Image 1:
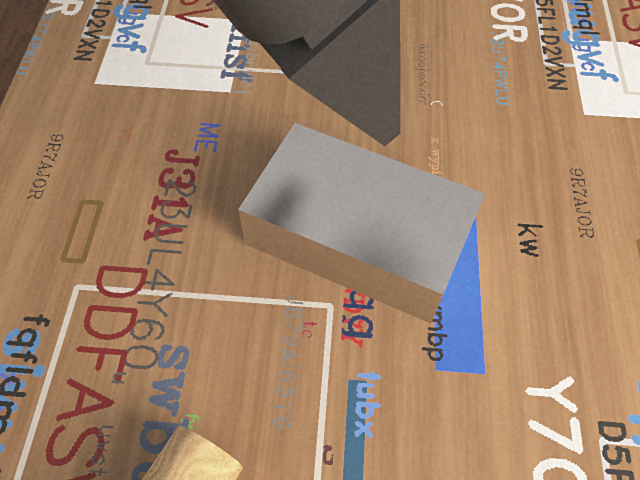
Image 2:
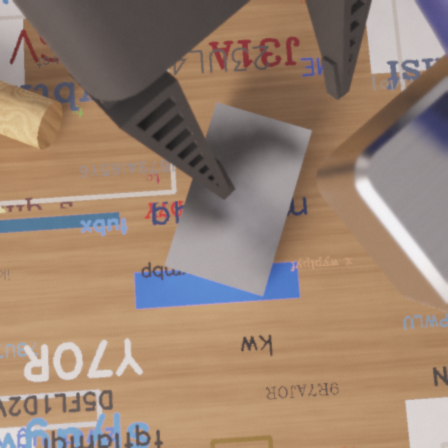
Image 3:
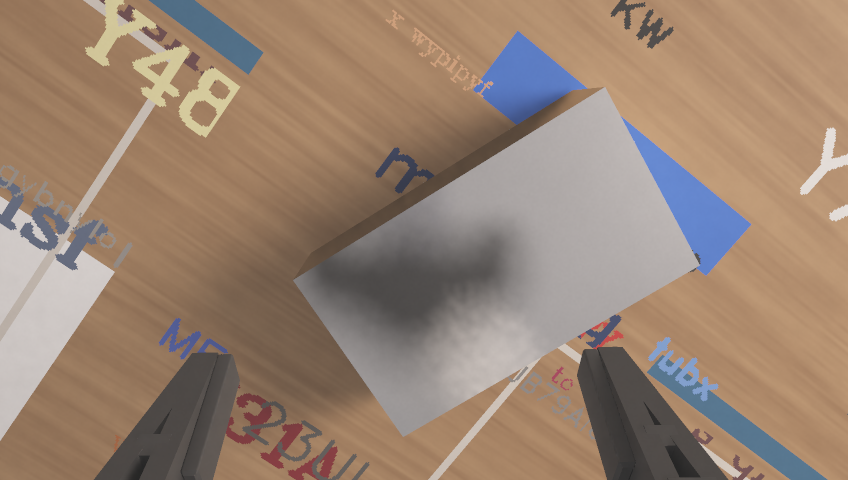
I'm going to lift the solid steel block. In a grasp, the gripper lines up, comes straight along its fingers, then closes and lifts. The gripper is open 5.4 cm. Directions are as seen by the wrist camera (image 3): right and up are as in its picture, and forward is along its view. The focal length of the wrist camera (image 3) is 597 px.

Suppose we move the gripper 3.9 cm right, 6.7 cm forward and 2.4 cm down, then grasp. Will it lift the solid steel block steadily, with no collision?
No.

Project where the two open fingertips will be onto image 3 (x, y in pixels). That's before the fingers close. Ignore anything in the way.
[459, 401] and [657, 397]

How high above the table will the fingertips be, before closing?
1.8 cm
